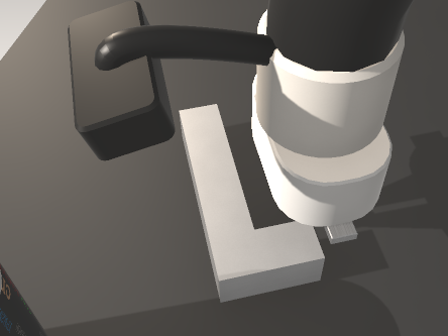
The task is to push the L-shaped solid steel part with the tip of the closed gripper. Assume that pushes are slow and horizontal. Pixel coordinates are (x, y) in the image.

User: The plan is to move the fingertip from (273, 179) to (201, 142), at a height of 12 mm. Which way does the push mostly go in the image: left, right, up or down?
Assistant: left

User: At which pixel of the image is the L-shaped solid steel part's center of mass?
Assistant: (231, 205)

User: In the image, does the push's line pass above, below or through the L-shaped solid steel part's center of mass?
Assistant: Above it

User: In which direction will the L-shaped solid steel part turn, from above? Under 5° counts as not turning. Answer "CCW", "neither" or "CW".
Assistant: CCW
